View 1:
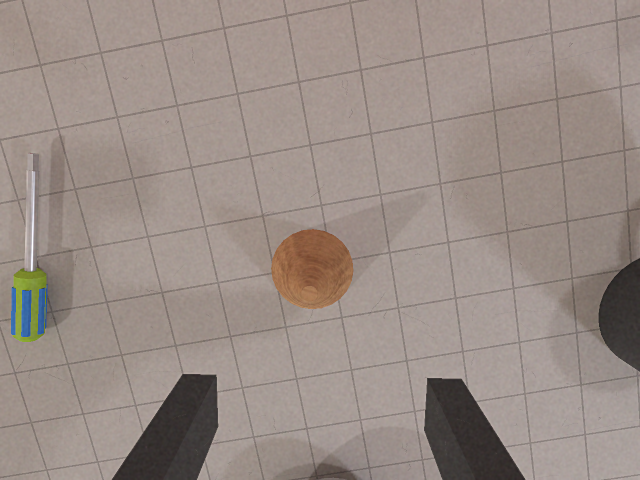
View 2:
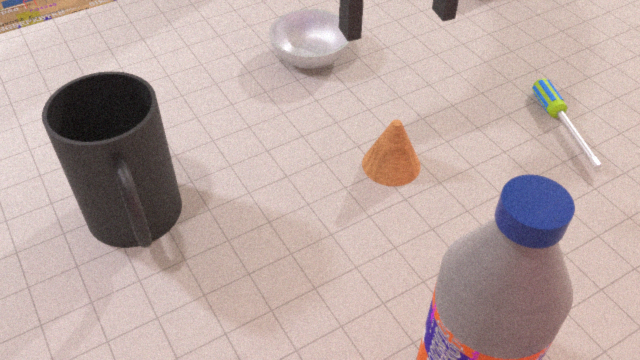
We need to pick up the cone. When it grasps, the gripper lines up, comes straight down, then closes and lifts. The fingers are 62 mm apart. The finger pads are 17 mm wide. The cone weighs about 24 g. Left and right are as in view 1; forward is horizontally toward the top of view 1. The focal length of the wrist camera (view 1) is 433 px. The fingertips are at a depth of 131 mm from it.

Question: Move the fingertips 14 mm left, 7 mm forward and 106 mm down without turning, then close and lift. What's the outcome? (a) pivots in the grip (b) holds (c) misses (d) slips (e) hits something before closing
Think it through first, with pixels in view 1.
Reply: Open fingertips: (240, 280) and (354, 282)
Their height above the table: 33 mm
Way in: clear.
The fingers overlap it by 16 mm from their tips.
Width at the pads: 20 mm
Once gripped, the pads press on it about 25° from head-on.
Weight: about 24 g
Center of mass: (311, 275), 1 mm horizontally from the middle of where it's gripped
The pads can hold that.
Answer: b

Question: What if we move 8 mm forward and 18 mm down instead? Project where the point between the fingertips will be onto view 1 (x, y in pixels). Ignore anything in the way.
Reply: (321, 350)

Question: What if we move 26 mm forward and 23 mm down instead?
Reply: (321, 293)

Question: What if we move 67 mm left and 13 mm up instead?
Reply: (76, 423)
